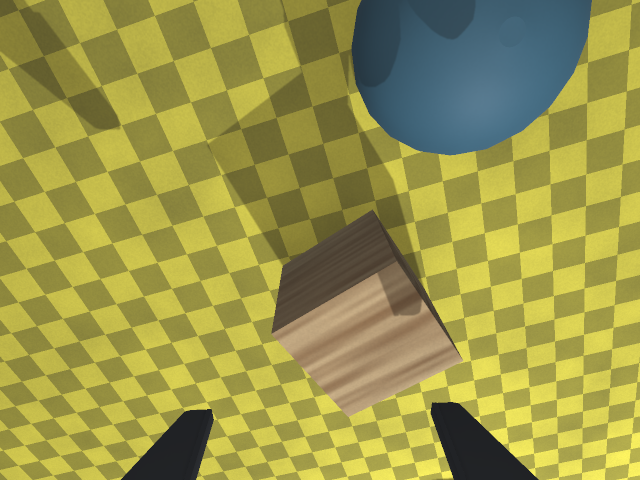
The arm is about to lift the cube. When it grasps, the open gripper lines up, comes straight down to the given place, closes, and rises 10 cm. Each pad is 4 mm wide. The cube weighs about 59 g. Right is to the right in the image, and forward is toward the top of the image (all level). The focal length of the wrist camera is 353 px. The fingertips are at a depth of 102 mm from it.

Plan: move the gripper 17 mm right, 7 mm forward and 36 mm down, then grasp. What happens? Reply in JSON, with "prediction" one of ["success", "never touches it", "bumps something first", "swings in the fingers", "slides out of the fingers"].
{"prediction": "success"}
